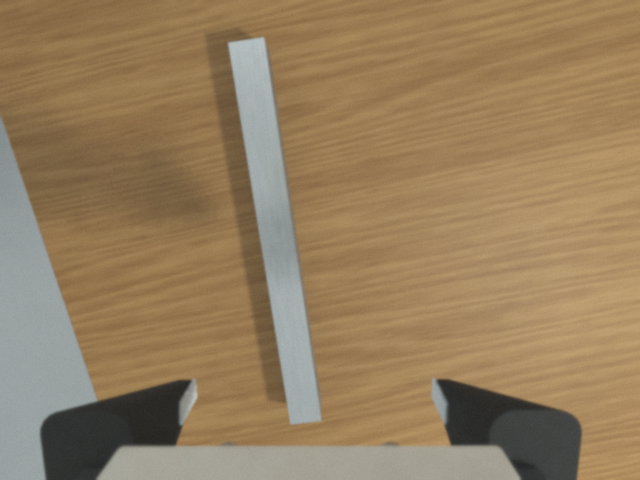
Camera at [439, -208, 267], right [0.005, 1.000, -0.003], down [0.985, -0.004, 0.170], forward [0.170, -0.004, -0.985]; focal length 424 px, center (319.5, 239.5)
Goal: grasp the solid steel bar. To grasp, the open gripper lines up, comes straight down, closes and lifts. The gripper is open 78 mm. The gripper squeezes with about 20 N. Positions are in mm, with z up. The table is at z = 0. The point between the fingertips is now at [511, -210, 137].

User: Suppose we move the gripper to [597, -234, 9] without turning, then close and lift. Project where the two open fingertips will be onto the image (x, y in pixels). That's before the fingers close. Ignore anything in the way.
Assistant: [223, 408] and [341, 408]

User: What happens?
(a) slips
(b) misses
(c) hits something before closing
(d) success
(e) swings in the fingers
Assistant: e
